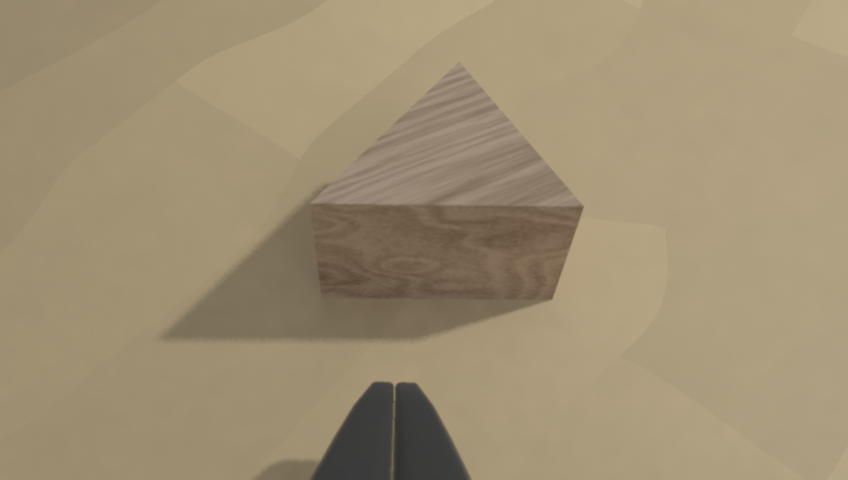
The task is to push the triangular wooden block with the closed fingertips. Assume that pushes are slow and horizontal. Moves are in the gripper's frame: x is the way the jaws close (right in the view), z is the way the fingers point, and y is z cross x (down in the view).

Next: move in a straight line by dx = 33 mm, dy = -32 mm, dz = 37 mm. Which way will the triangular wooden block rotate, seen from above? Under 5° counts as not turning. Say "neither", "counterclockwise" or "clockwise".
counterclockwise
